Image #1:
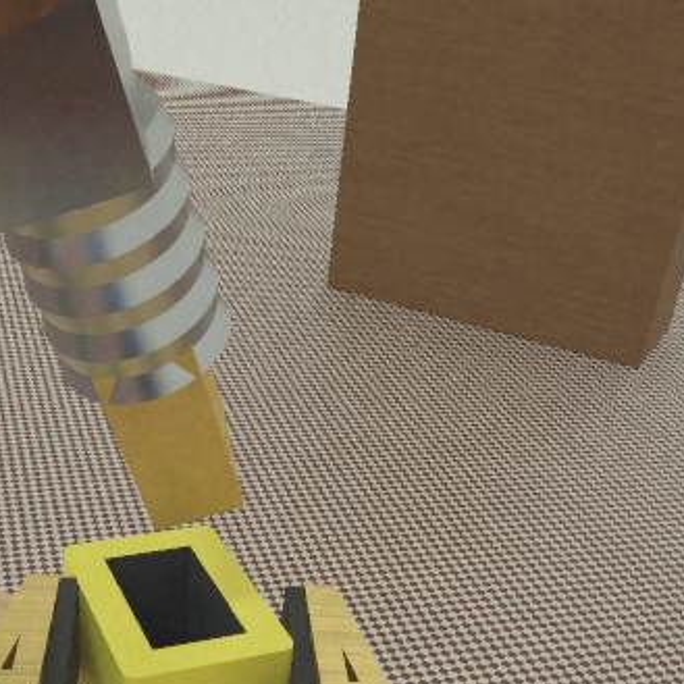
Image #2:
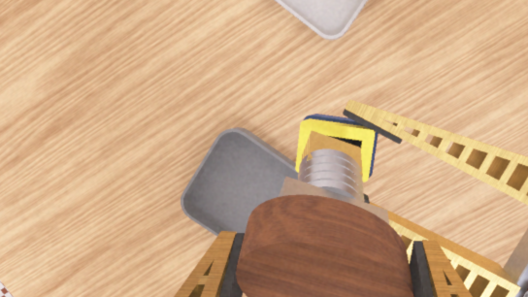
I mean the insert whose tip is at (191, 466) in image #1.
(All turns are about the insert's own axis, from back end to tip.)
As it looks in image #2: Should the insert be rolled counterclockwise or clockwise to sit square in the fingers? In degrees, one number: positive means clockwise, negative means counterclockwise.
-18

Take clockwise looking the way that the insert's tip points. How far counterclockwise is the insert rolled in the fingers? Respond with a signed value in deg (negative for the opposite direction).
-18

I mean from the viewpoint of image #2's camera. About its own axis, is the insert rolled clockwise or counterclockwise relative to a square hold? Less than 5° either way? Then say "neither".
Clockwise
